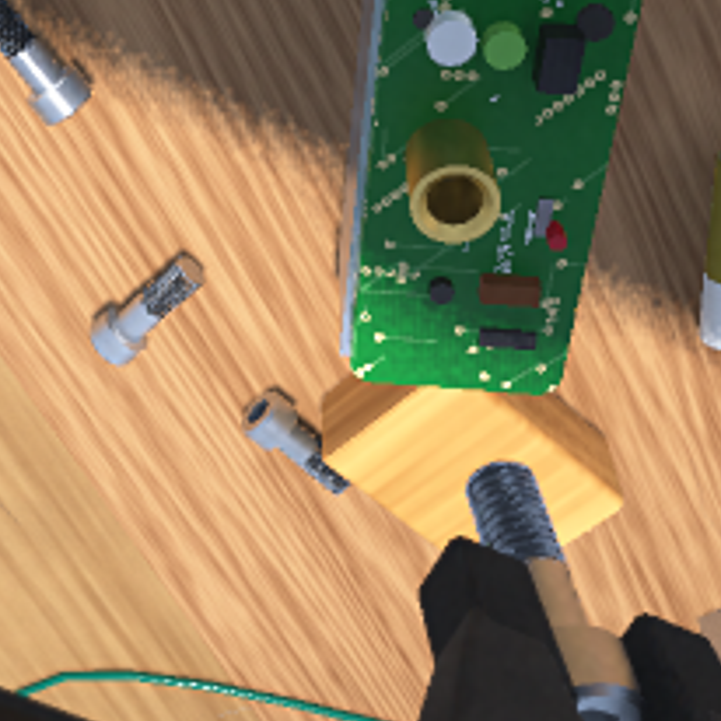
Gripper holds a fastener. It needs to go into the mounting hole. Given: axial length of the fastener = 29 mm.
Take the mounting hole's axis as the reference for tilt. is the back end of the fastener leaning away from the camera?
yes

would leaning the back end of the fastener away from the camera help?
no
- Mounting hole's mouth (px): (455, 205)
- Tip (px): (498, 481)
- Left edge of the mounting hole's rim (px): (426, 209)
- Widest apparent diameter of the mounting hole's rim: 58 px
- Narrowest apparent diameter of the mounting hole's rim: 48 px
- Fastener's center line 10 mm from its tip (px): (524, 557)
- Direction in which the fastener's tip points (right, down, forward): [-0.07, -0.59, 0.81]
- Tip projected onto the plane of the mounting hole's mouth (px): (451, 210)
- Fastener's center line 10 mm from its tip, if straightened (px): (510, 549)
